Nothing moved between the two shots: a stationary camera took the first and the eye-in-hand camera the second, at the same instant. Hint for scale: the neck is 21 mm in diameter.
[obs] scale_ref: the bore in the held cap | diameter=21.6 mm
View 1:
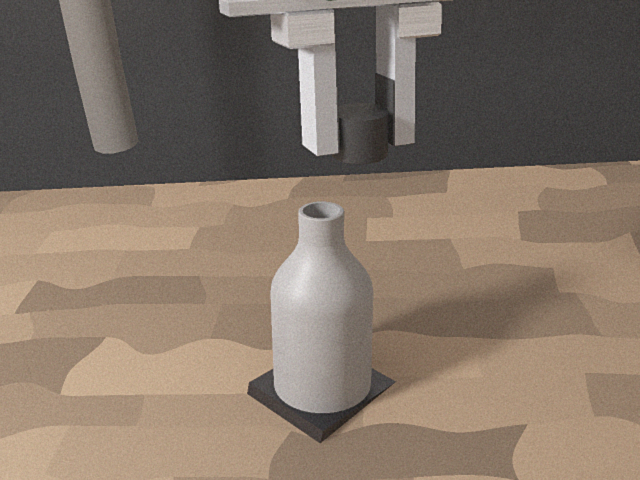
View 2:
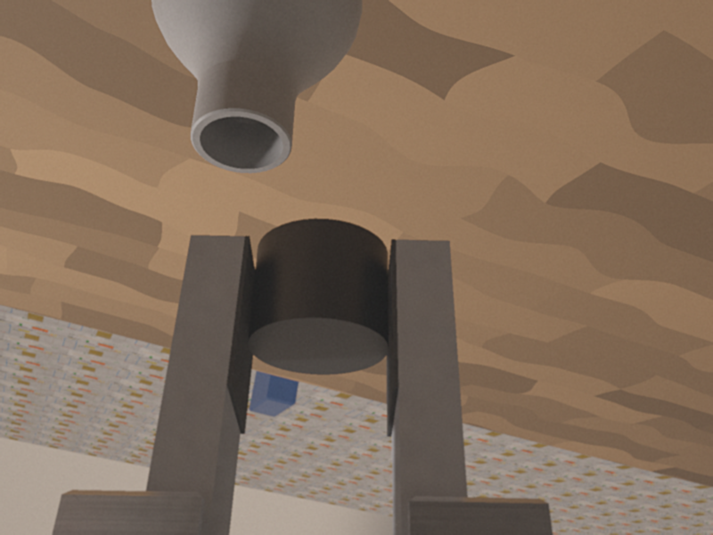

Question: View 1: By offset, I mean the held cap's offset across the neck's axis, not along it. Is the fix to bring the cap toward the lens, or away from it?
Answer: Toward the lens, 5.3 mm.
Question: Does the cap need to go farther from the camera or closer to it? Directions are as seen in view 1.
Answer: Closer to the camera, by 5.3 mm.
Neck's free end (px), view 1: (321, 210)
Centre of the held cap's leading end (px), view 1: (359, 154)
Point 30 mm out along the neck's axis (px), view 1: (320, 148)
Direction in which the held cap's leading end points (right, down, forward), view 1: [0.01, 0.90, 0.44]
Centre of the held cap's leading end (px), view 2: (322, 253)
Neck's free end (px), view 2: (241, 144)
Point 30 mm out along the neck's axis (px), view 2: (226, 268)
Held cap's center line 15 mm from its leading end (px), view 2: (319, 323)
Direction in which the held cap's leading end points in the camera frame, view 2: [0.02, -0.87, 0.50]
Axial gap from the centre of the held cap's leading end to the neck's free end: 25.4 mm
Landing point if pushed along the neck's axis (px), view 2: (327, 149)
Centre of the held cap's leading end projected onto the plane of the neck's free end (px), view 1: (358, 205)
